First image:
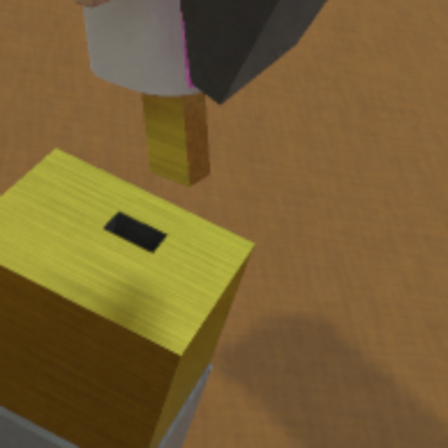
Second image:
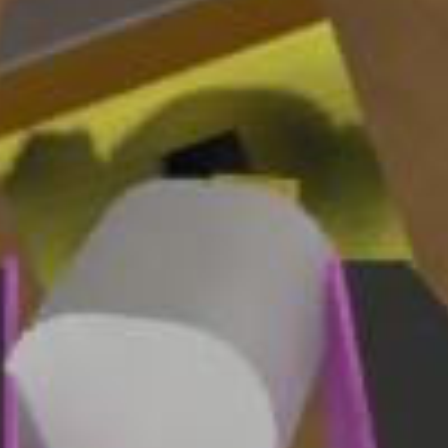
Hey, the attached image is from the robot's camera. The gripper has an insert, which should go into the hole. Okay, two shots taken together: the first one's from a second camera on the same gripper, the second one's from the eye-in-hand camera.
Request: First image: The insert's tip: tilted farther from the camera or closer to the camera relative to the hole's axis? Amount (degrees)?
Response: closer, 5°

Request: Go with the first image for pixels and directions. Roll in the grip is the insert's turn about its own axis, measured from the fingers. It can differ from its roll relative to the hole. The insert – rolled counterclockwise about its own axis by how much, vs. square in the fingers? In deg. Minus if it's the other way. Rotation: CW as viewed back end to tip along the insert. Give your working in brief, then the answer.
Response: Across its tip, its midline runs from (160, 166) to (200, 181)
Square in the fingers, that would run from (161, 165) to (199, 182)
So it's rolled about 2° counterclockwise
Answer: 2

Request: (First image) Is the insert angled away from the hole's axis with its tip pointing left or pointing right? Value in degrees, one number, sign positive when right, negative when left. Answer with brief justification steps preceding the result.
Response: Tip at (179, 174)
20 mm back along its center line: (167, 23)
If it were straight, that would be at (220, 37)
The difference has a component of 54.7 px left
At about 8.77 px/mm, that's 54.7 / 8.77 = 6.2 mm
Its back end leans asin(6.2 / 20) = 18° that way, so its tip points right
Answer: 18

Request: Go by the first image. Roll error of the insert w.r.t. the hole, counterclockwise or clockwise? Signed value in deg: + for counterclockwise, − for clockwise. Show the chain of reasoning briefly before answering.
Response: Across its tip, its midline runs from (160, 166) to (200, 181)
Matched to the hole, that would run from (155, 170) to (204, 178)
So it's rolled about 18° clockwise
Answer: -18

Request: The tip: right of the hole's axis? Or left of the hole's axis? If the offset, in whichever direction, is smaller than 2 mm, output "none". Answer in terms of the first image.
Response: right

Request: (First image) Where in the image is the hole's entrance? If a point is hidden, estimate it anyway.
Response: (135, 231)

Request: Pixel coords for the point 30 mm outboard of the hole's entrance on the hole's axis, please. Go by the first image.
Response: (187, 40)

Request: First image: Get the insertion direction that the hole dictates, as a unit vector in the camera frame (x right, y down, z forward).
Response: [-0.27, 0.75, 0.60]

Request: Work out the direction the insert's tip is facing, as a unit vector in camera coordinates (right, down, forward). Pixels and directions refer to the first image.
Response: [0.03, 0.85, 0.53]

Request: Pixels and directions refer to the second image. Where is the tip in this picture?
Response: (256, 197)

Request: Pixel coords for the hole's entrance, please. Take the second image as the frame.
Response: (204, 167)

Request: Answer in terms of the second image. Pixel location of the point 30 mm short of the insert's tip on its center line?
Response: (163, 375)

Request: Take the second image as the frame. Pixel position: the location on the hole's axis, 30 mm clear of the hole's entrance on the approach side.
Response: (232, 289)

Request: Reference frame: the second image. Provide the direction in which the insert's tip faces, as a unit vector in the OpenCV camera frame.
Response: [0.37, -0.36, 0.85]

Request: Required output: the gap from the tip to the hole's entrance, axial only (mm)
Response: 12.1 mm

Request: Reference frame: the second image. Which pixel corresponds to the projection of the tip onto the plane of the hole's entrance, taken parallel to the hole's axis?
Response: (243, 154)

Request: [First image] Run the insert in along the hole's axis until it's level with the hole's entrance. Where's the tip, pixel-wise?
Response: (159, 244)

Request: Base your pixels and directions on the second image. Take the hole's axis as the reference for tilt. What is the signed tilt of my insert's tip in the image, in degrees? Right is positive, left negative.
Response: 19°

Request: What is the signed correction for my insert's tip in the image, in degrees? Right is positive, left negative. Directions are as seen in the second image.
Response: -19°
